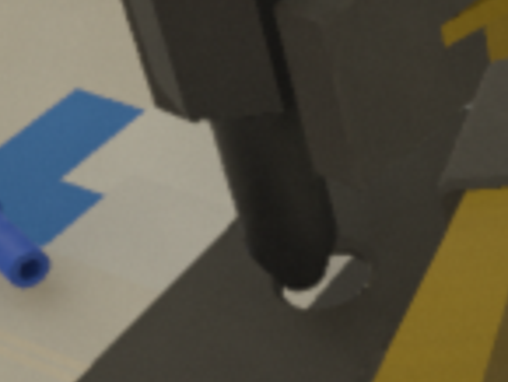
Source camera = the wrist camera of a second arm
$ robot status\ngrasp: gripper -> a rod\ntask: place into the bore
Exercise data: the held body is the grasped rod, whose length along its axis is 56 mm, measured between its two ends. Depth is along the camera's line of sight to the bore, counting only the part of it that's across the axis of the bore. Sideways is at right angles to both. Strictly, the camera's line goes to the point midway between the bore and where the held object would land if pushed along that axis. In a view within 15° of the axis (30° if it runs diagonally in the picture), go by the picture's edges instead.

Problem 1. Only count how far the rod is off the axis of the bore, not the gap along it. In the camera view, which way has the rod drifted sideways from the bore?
To the left
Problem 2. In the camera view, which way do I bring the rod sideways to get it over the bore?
To the right
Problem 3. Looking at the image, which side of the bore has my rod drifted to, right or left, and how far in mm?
Left, 2.9 mm
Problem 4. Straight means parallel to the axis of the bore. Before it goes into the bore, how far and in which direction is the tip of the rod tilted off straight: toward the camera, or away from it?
2° toward the camera
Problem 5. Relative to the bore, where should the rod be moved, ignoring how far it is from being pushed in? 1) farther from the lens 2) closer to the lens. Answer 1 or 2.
1
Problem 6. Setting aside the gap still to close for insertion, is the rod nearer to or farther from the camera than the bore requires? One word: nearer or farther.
nearer
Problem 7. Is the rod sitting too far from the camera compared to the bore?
No
